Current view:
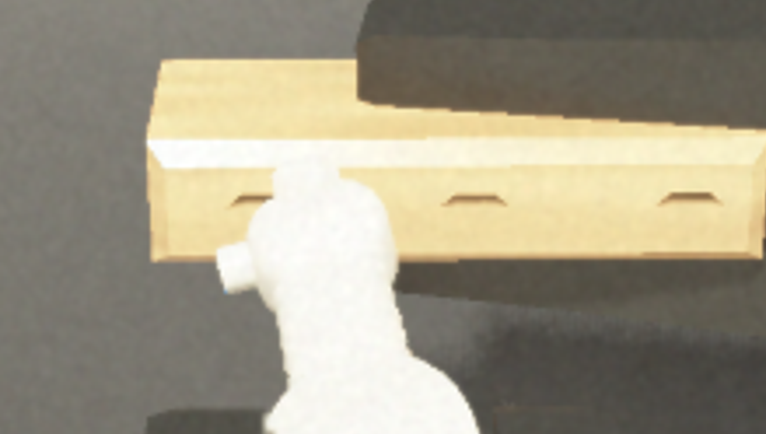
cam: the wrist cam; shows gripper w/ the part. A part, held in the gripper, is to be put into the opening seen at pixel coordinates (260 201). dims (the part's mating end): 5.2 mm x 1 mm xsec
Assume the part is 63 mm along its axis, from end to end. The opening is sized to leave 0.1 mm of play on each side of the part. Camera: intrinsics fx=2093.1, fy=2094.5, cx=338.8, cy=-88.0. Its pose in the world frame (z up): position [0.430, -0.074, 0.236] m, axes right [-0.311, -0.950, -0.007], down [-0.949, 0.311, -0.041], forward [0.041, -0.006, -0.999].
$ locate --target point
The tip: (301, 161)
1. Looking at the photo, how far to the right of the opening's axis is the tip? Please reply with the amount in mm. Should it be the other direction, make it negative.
3
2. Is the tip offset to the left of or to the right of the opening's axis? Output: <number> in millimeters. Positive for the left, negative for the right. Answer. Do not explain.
-3
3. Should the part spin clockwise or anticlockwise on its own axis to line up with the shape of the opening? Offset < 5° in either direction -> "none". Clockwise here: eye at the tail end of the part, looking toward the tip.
clockwise
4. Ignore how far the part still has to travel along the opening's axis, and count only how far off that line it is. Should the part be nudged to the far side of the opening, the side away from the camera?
Yes
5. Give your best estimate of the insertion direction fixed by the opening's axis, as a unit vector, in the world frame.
[0.40, -0.14, -0.91]
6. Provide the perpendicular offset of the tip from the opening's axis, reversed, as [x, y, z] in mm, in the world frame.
[-3.6, 4.8, -2.3]
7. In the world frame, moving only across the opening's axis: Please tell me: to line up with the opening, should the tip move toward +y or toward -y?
+y
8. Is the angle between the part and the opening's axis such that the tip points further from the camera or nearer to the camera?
further
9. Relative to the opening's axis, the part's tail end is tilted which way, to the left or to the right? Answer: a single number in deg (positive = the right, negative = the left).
6
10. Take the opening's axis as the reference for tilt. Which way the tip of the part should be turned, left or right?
It should be turned to the right.
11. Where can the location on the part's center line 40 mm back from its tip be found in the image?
(360, 415)
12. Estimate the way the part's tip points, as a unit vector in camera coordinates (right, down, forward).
[-0.11, -0.27, 0.96]
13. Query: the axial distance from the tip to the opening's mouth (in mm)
3 mm
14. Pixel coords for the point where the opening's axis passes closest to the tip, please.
(258, 220)
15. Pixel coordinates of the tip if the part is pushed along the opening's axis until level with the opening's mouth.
(302, 142)
